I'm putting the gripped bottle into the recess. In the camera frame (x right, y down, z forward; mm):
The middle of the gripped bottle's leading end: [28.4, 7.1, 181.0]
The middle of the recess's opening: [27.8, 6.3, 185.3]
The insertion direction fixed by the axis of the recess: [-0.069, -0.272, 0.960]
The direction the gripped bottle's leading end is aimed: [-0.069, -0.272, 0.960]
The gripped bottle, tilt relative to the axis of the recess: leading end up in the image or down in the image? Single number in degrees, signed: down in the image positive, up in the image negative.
0

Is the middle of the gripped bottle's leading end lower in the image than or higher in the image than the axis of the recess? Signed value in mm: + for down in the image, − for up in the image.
-0.4

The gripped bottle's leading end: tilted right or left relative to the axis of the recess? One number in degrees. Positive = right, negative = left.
0
